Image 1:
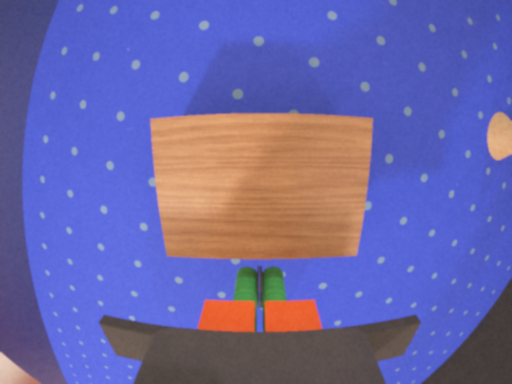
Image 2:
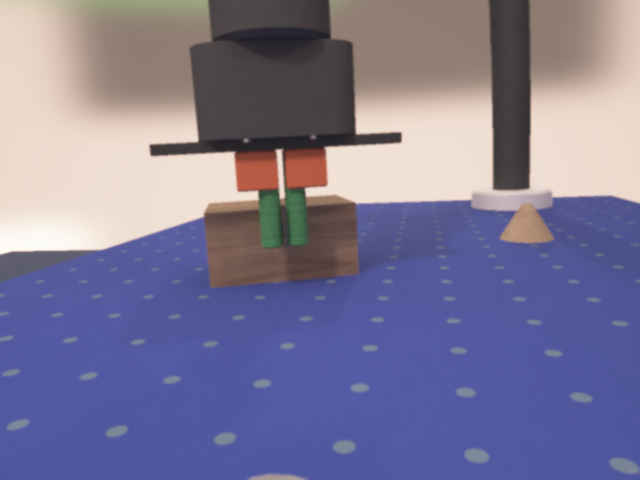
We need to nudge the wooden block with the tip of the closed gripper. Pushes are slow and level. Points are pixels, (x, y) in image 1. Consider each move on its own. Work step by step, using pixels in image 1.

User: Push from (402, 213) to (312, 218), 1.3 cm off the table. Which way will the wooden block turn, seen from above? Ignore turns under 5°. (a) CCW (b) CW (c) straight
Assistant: Center of mass: (261, 179)
Looking along the push, its line passes 2.6 cm left of the center of mass.
Pushing on the left turns it clockwise.
Answer: b

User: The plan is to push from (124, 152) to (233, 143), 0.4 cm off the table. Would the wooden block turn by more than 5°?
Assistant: Center of mass: (261, 179)
Looking along the push, its line passes 1.7 cm left of the center of mass.
Pushing on the left turns it clockwise.
Answer: Yes.
